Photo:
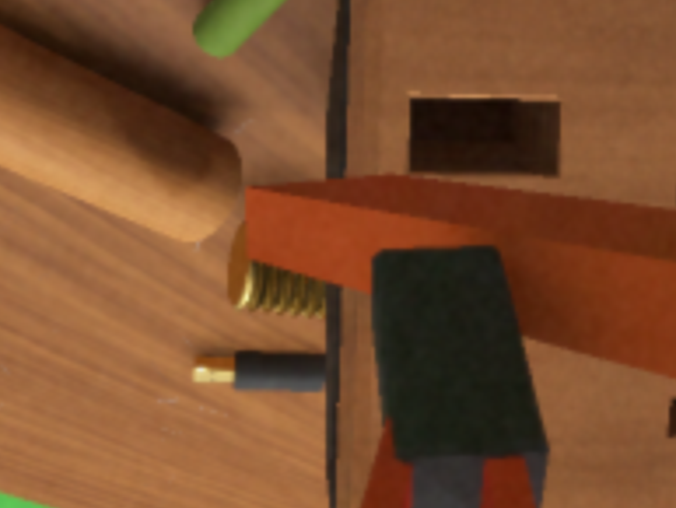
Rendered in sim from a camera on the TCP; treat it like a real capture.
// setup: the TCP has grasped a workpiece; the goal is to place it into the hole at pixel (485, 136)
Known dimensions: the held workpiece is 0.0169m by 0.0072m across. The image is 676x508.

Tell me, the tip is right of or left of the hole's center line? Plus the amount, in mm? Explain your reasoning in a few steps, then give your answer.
Tip at [318, 214], hole at [485, 136]
Gap along the axis ≈ 27.1 mm
Pushed straight in, it lands at [310, 176]
Its miss has a component of 174.6 px left
Scale that way ≈ 8.01 px/mm
Offset = 174.6 / 8.01 = 21.8 mm
Answer: left, 21.8 mm

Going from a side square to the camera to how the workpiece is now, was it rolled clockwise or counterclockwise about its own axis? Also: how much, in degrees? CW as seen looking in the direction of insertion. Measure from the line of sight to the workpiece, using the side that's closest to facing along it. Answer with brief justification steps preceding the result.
Across its tip, its midline runs from [317, 179] to [320, 248]
Square to the camera, that would run from [325, 180] to [312, 248]
So it's rolled about 15° counterclockwise
Answer: counterclockwise, 15°

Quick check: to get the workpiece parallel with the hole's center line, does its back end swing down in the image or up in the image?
down

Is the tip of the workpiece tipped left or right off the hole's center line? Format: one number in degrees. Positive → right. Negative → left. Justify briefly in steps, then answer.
Tip at [318, 214]
50 mm back along its center line: [641, 276]
If it were straight, that would be at [345, 344]
The difference has a component of 307.2 px right
At about 14.31 px/mm, that's 307.2 / 14.31 = 21.5 mm
Its back end leans asin(21.5 / 50) = 25° that way, so its tip points left
Answer: -25

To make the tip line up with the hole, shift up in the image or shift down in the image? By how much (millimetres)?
up, 5.0 mm

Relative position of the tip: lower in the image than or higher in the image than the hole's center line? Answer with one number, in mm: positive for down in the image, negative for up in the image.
5.0

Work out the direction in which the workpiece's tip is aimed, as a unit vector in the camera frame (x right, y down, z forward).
[-0.46, -0.03, 0.89]

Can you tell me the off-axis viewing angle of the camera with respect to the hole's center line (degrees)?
11°

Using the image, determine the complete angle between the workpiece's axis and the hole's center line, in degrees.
26°
